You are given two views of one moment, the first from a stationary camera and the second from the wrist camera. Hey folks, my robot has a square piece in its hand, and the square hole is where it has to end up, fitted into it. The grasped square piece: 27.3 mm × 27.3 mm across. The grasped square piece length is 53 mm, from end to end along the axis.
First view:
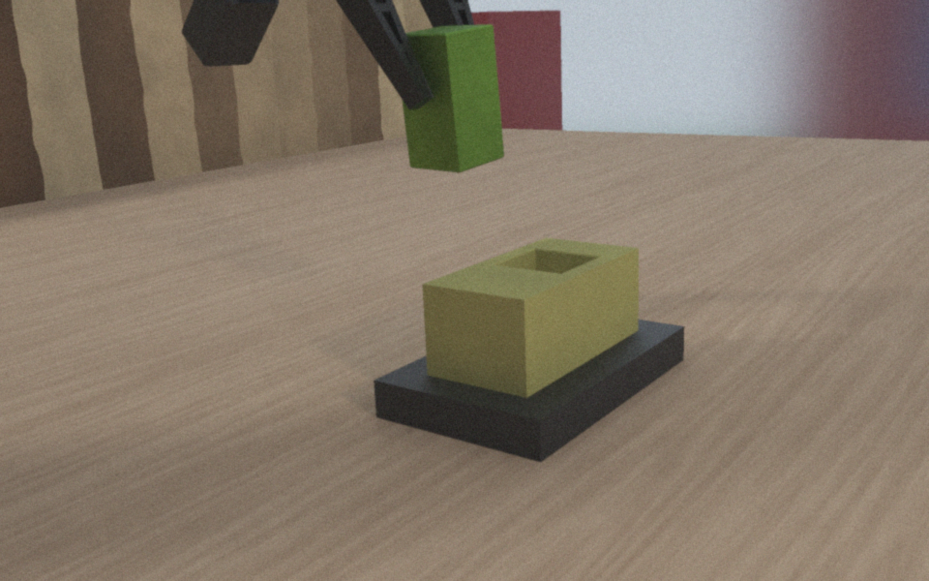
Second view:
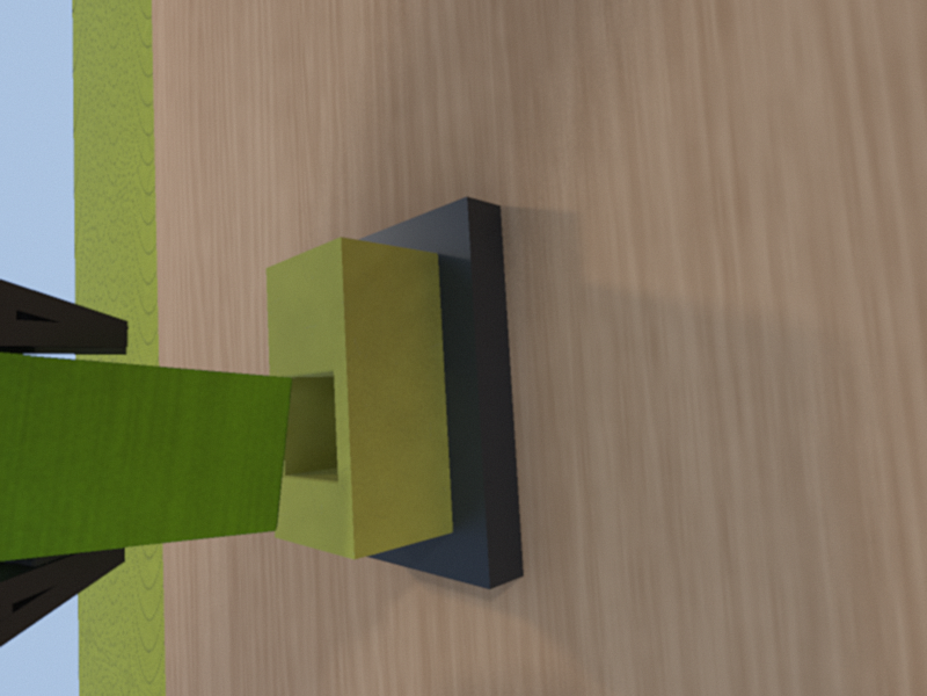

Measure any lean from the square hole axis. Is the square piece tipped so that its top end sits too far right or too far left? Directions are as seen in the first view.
left
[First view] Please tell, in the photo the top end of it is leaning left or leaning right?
left
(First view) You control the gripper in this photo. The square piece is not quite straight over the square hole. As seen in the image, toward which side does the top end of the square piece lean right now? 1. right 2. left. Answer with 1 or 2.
2
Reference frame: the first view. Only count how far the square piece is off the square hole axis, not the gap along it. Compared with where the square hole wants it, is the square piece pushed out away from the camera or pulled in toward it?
Pushed out
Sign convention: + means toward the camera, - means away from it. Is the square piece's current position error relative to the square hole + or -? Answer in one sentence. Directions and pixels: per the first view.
The error is -.
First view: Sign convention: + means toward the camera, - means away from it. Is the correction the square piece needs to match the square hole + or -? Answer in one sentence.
The correction is +.
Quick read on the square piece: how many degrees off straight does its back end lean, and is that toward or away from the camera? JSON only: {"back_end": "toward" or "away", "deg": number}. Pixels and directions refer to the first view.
{"back_end": "toward", "deg": 5}
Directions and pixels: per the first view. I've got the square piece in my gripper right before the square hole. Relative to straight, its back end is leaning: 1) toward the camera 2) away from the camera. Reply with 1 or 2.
1
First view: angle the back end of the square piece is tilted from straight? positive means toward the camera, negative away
+5°
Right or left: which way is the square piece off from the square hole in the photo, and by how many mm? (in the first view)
Left, 35 mm
